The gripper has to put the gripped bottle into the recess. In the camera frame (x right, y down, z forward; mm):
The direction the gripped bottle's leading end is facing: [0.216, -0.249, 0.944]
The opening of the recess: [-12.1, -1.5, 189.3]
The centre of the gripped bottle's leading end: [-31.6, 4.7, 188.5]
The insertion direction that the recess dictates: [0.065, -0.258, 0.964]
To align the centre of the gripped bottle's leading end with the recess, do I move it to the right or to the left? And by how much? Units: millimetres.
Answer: 19.3 mm right
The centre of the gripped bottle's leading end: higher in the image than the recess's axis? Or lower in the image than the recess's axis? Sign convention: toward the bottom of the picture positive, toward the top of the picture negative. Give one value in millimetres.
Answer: +5.8
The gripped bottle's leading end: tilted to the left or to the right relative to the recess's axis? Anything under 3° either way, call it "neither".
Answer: right
